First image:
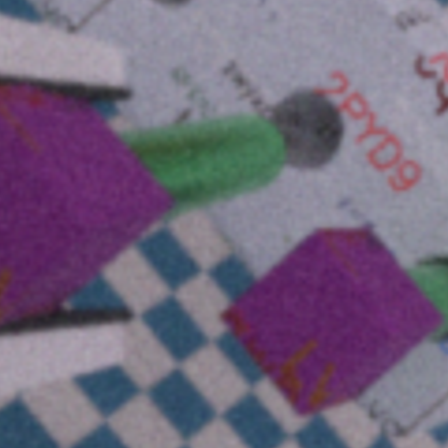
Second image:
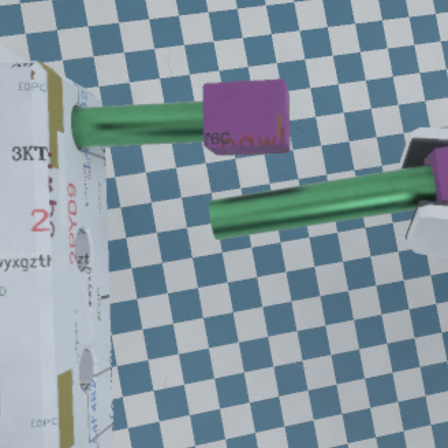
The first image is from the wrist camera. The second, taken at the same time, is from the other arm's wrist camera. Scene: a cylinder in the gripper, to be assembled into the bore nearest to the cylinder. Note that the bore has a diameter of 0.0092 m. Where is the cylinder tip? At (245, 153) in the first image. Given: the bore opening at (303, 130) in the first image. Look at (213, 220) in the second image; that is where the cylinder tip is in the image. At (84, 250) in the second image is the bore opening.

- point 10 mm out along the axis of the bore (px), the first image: (270, 126)
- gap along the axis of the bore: 28.1 mm

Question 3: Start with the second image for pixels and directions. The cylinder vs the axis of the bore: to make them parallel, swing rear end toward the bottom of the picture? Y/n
yes

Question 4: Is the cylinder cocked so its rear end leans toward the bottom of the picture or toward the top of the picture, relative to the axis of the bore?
up

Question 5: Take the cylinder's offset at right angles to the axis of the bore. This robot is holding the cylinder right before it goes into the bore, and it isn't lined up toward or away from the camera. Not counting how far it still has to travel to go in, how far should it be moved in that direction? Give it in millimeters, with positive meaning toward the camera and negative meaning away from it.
-1.1 mm

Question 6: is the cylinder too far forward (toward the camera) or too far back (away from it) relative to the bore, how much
too far forward, 1.1 mm
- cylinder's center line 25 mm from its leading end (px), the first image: (154, 174)
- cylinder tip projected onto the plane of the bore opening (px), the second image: (81, 223)
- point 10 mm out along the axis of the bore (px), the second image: (130, 249)
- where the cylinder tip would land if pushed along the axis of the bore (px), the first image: (341, 159)
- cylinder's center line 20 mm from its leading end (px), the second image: (312, 204)

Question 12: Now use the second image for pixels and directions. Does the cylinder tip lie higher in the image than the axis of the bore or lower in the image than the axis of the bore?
higher

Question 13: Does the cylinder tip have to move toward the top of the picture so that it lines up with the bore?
no
